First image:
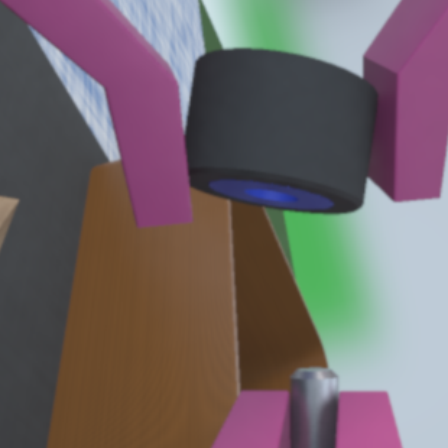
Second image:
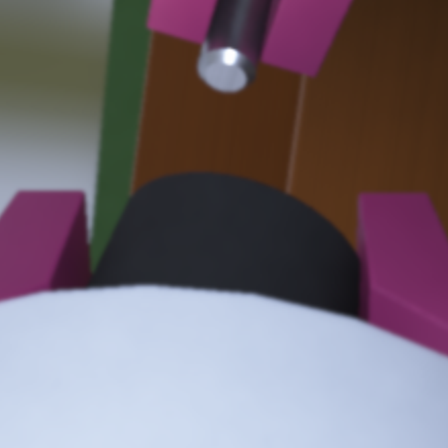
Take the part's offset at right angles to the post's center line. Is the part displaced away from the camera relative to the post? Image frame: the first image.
No
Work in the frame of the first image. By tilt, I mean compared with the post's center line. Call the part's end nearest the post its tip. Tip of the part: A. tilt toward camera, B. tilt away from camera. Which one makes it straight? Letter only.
B
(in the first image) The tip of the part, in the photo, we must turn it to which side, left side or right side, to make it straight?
right
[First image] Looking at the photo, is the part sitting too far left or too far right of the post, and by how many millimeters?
Too far left, 7.9 mm
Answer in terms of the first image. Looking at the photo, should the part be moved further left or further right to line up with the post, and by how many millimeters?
Further right, 7.9 mm
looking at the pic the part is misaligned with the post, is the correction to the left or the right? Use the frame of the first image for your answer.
to the right
